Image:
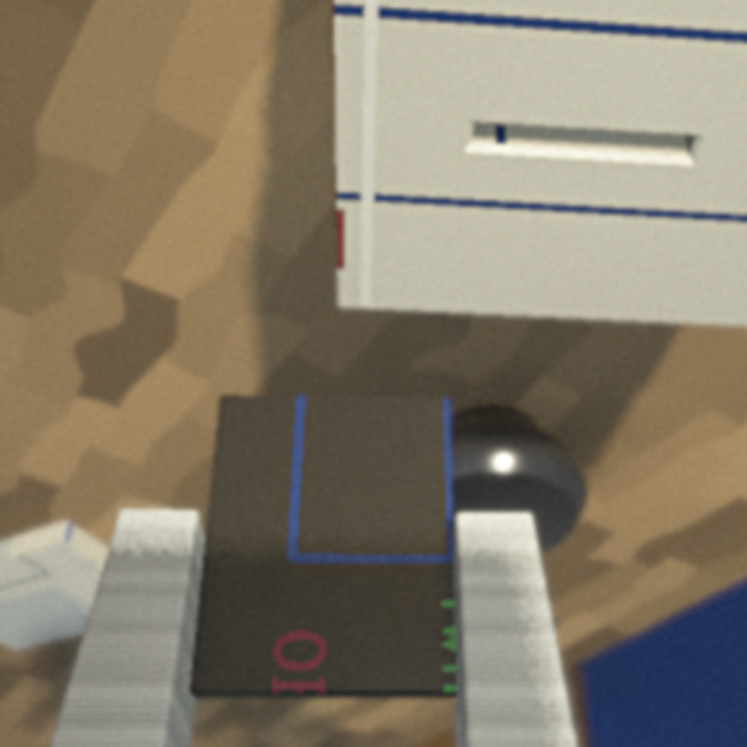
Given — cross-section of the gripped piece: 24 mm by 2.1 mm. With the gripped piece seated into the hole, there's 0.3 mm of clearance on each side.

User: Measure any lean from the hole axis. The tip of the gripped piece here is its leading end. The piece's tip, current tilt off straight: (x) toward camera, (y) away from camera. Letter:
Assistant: x
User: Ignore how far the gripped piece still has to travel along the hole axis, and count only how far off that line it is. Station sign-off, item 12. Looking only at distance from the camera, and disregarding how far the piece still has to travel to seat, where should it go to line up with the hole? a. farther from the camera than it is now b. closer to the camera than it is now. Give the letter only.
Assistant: b
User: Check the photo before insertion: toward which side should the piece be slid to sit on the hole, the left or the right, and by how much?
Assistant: The right, 28 mm
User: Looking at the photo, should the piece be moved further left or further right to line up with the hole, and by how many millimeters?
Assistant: Further right, 28 mm
